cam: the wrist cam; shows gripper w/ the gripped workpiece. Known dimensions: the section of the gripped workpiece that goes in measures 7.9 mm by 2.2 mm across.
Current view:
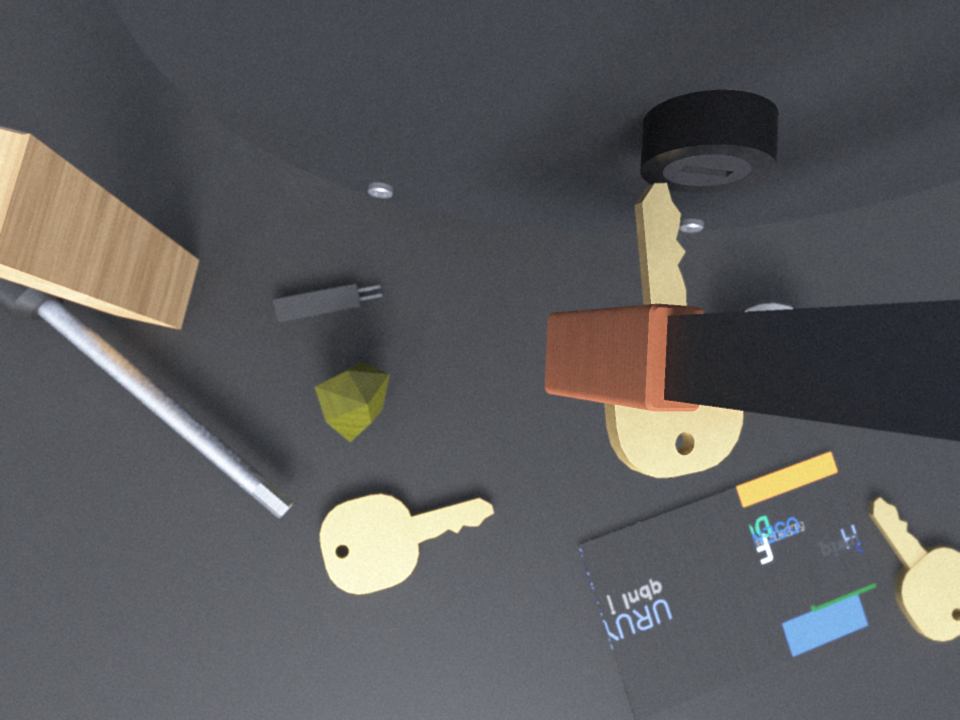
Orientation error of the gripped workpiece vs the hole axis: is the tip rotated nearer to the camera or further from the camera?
Nearer
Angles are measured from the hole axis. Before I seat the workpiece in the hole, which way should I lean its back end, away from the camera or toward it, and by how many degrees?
Toward the camera, by 11 degrees.
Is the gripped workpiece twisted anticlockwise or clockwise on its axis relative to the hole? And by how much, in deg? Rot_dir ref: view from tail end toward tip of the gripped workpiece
Clockwise, 13°
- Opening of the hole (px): (706, 171)
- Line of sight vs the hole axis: 69°
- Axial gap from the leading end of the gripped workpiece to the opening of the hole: 3 mm
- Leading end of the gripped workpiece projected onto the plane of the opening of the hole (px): (657, 170)
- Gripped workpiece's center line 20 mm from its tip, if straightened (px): (650, 302)
